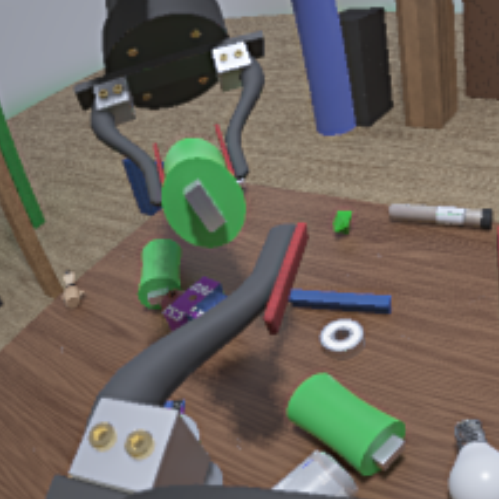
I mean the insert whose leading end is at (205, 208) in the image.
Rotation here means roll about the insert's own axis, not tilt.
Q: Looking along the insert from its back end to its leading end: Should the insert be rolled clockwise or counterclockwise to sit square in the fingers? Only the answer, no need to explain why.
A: counterclockwise

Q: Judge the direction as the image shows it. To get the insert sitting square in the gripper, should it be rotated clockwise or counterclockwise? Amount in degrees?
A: clockwise, 17°

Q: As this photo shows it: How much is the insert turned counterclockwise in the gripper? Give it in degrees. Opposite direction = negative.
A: 17
